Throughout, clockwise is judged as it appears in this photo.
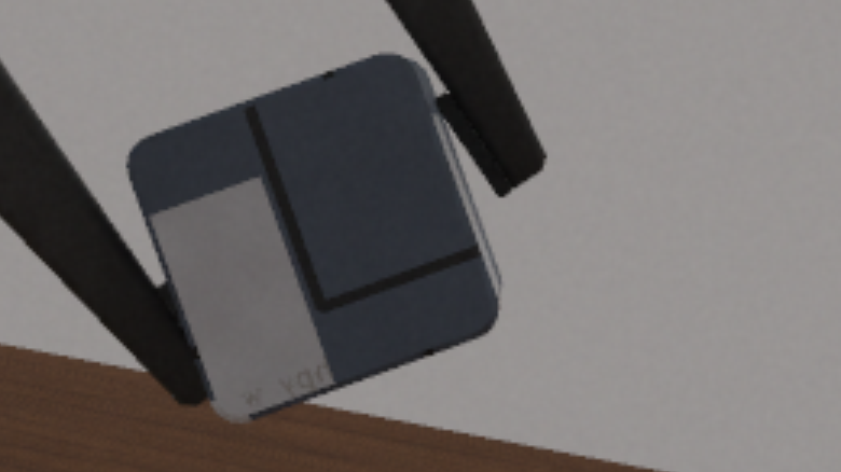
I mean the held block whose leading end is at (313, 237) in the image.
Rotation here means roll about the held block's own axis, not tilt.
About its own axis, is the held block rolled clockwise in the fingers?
Yes
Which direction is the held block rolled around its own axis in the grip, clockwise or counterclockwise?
Clockwise
